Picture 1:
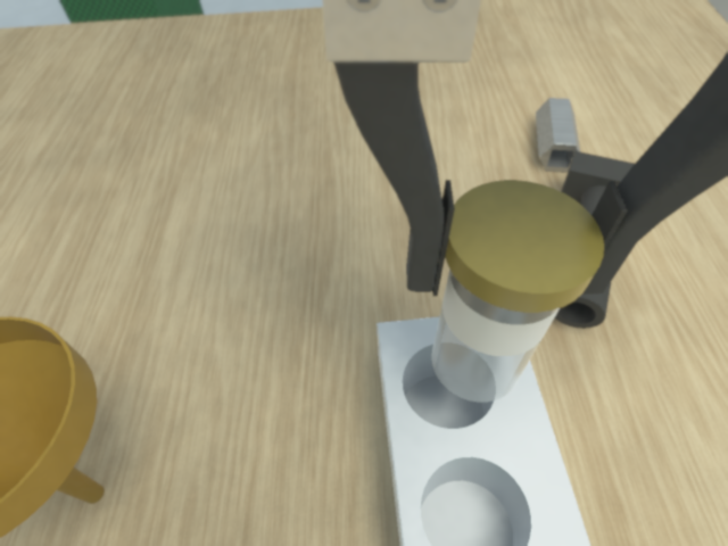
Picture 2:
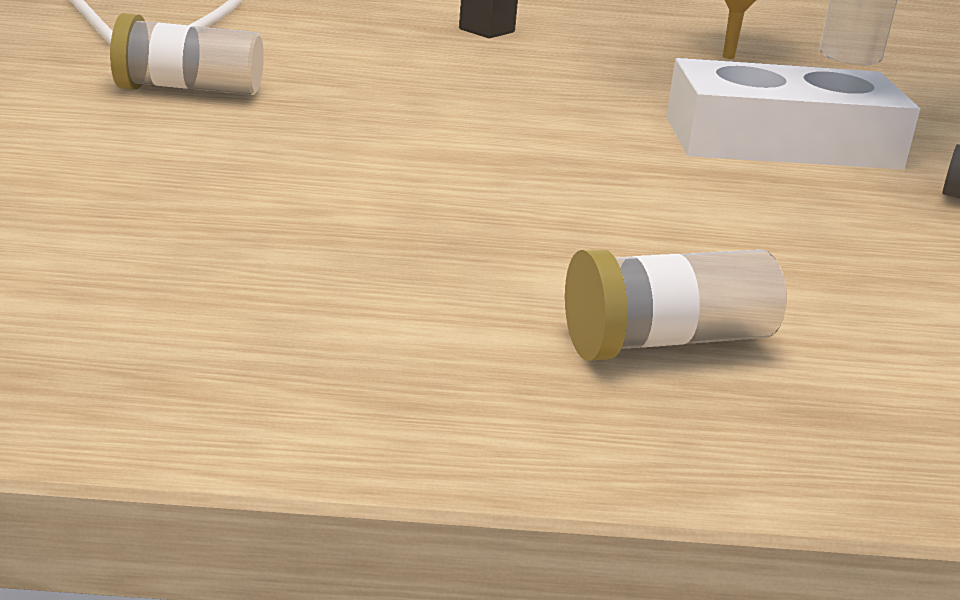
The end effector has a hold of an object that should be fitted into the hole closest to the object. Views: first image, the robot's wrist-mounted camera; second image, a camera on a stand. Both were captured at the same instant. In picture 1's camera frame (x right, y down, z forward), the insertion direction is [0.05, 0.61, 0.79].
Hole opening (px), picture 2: (838, 82)
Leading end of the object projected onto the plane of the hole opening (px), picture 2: (843, 87)
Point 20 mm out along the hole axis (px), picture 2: (850, 31)
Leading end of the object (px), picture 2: (850, 55)
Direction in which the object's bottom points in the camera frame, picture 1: [0.01, 0.61, 0.79]
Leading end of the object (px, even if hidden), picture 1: (475, 361)
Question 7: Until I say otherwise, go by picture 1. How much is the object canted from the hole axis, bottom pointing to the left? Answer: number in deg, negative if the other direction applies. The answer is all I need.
2
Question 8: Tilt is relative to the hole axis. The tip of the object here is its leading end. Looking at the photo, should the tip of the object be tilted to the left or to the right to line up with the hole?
To the right.
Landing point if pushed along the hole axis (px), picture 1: (469, 381)
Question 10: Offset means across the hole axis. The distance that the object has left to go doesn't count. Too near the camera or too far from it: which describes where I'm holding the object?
Too far from it.
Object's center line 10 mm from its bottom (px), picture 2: (856, 30)
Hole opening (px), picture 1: (448, 383)
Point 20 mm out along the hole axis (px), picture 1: (455, 350)
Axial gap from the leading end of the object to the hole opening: 12.5 mm
